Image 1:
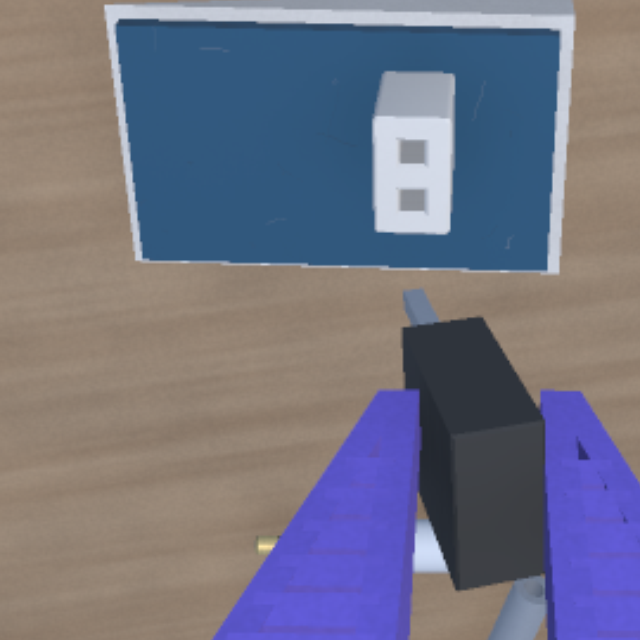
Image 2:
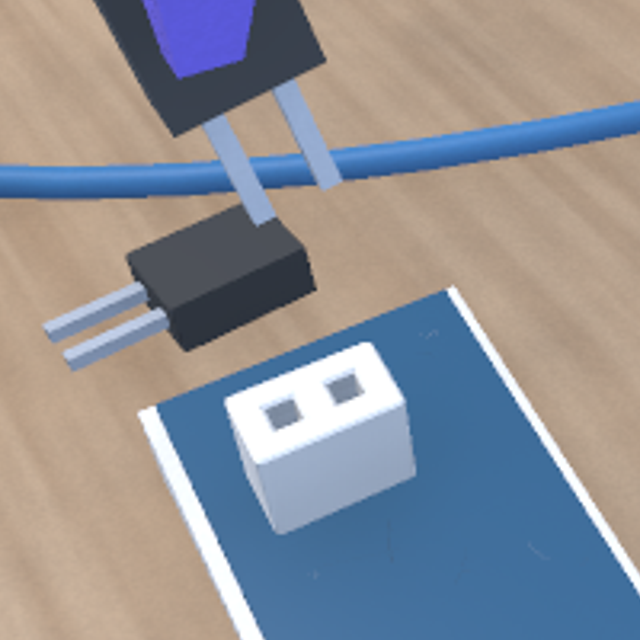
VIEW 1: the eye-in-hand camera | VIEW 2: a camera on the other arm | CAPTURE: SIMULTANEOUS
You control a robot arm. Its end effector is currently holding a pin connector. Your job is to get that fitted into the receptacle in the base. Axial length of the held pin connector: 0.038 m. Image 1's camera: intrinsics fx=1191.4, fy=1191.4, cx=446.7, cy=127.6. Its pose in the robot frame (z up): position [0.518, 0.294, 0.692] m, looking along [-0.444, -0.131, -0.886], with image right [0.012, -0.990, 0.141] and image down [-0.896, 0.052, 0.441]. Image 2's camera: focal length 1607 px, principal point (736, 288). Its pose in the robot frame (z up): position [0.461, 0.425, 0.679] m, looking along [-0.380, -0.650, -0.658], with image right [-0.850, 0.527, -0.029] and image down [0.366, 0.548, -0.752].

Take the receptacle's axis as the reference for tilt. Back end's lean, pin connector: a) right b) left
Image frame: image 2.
b

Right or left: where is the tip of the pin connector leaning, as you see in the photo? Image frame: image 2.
right

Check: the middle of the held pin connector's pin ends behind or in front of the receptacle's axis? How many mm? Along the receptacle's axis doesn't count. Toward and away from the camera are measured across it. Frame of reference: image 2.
3.0 mm behind

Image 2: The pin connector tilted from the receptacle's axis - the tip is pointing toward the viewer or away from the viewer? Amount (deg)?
14° toward

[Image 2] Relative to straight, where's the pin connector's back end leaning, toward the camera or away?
It's leaning away from the camera.

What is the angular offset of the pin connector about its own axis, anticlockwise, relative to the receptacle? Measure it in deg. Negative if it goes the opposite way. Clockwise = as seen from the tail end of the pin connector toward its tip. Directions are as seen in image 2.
2

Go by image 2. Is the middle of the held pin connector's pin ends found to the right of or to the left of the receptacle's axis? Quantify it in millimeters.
2.8 mm right

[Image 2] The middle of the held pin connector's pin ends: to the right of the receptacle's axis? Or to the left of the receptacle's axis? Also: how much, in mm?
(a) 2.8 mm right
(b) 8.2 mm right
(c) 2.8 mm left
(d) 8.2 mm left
a

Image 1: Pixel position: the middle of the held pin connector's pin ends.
(414, 328)

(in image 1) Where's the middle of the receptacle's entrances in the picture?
(411, 178)

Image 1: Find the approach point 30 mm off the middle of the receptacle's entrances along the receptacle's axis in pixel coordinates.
(396, 295)

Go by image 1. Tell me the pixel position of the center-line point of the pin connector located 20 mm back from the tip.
(454, 411)

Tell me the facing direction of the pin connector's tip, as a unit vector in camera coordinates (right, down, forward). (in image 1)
[-0.24, -0.29, 0.93]

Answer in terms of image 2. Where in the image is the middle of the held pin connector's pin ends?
(296, 198)

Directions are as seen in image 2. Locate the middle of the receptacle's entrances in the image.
(314, 399)

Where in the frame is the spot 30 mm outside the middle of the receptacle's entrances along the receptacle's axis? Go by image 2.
(277, 235)

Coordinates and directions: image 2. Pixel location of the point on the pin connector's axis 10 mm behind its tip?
(259, 125)

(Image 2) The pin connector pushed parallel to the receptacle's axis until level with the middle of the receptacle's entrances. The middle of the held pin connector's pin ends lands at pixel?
(333, 375)

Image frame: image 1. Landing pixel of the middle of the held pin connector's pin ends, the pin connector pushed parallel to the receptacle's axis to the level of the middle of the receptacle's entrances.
(427, 198)

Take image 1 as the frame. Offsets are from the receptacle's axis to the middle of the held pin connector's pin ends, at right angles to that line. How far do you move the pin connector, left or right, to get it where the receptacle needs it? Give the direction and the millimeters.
2.7 mm left

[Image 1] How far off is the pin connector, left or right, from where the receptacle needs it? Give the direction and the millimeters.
2.7 mm right

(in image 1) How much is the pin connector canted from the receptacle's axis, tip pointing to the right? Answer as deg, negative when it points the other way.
-15
